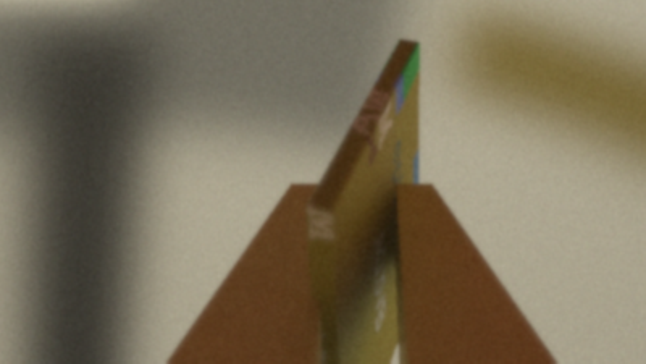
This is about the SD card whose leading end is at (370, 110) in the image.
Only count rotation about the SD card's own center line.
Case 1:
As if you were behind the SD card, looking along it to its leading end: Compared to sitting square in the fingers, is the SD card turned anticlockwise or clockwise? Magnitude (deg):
19° anticlockwise
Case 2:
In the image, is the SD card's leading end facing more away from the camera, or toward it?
toward
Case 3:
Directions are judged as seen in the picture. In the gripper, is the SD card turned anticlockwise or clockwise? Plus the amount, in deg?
19° clockwise
